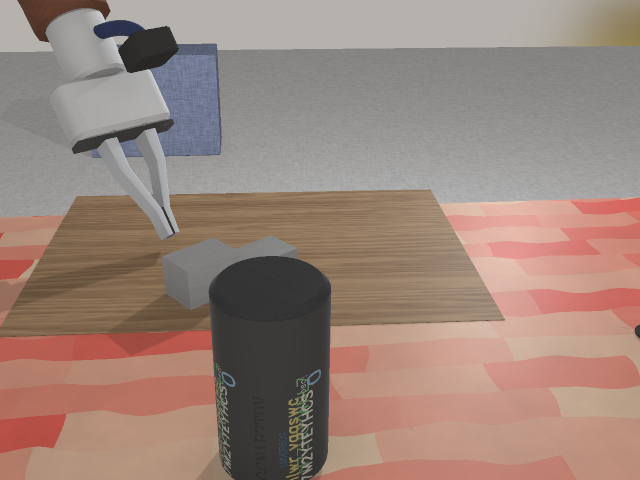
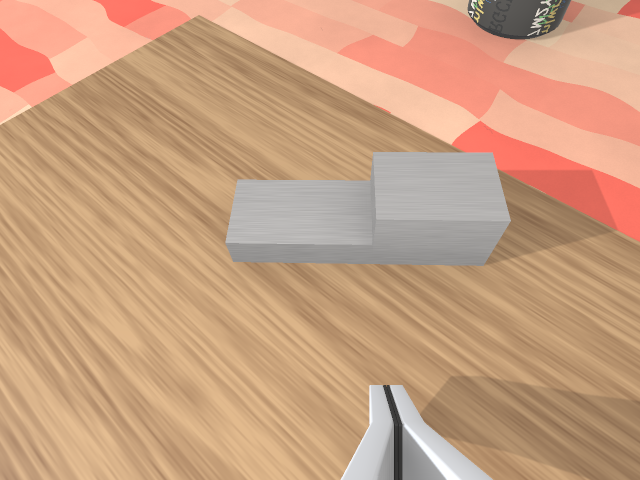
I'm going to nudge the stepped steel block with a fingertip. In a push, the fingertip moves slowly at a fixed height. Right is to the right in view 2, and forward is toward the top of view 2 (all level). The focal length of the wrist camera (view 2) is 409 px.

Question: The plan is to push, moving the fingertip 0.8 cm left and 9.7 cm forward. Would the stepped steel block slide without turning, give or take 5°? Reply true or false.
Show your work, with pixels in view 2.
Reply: The push goes from (386, 410) to (352, 196).
In view 2, it goes mostly up.
The center of mass is at (380, 214).
The push's line passes left of the center of mass.
Pushing up, left of the center of mass, turns it clockwise.
Answer: false

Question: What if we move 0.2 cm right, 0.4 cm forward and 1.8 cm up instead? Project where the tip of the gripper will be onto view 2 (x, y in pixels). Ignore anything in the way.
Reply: (395, 387)

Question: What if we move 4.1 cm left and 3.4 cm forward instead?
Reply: (276, 319)
